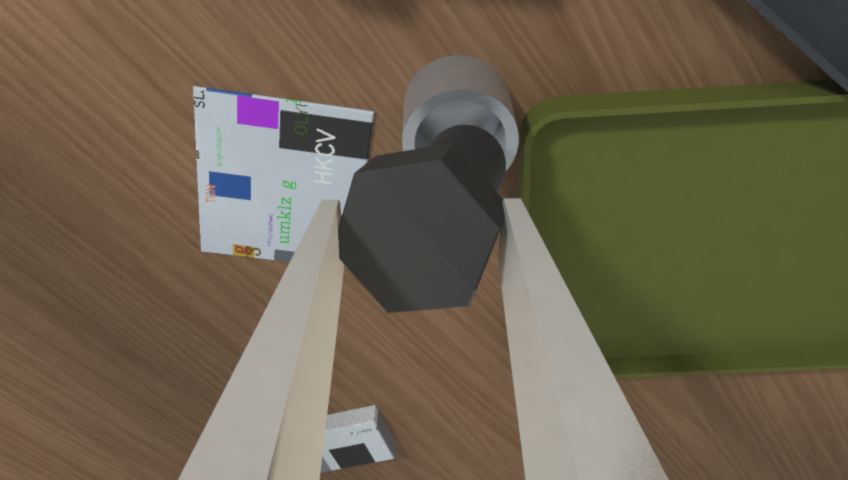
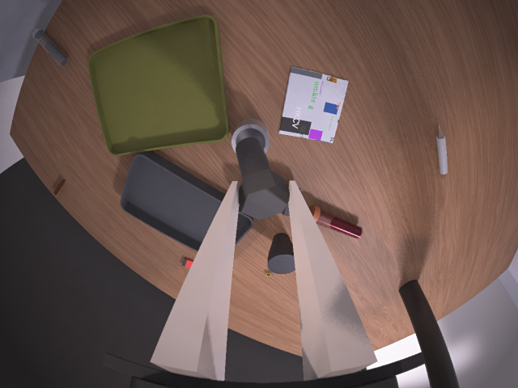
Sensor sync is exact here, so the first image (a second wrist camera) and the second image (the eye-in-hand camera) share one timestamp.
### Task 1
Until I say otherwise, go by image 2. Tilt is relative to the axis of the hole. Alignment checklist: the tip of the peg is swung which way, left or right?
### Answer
left

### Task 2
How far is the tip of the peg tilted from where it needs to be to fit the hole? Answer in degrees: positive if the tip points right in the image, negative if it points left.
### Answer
-16°

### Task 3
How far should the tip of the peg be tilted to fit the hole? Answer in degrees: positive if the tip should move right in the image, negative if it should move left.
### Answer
+16°

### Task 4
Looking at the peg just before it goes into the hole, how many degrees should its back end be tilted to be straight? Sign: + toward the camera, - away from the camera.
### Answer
+14°

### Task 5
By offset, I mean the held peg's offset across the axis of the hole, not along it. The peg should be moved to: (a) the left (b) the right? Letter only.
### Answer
b

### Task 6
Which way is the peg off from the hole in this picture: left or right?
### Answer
left

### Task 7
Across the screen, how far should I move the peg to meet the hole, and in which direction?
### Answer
1.2 mm to the right
